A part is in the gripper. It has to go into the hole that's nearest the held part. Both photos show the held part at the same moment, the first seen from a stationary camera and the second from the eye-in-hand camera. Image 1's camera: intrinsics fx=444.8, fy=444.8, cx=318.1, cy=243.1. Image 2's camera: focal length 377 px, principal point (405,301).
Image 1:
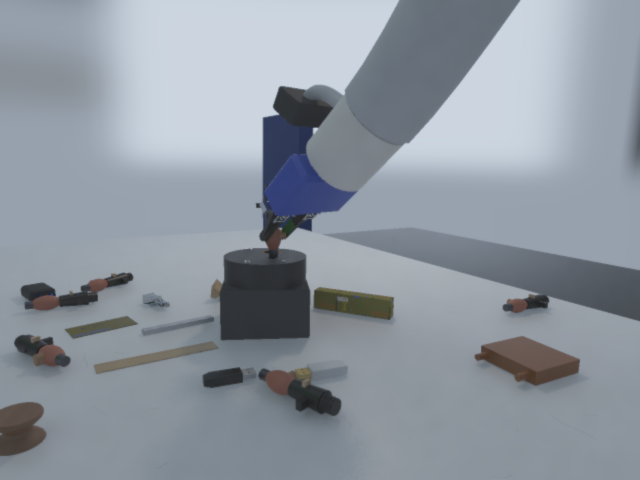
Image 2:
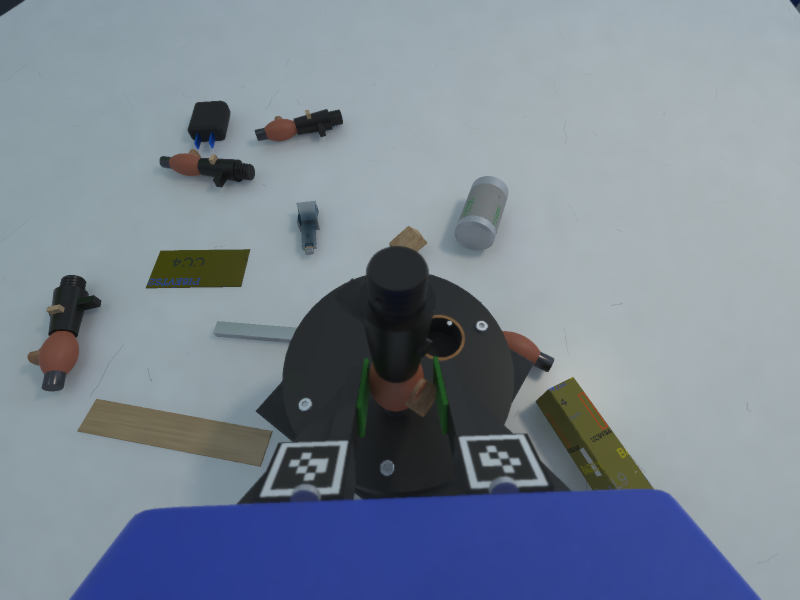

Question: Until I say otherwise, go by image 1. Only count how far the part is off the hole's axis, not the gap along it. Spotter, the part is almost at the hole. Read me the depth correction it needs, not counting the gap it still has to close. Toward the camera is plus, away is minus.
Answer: -1 mm
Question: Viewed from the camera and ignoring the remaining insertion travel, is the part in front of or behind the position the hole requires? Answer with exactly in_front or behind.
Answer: in_front
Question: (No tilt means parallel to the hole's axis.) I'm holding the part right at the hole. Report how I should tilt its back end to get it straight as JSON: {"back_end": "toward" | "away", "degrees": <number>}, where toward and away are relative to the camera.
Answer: {"back_end": "toward", "degrees": 5.0}
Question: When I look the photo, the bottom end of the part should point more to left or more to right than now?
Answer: left
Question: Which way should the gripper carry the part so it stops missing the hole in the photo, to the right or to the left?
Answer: It should carry it to the left.
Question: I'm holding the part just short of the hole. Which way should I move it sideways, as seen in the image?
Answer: Left.
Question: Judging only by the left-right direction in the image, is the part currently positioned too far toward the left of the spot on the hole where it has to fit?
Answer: No
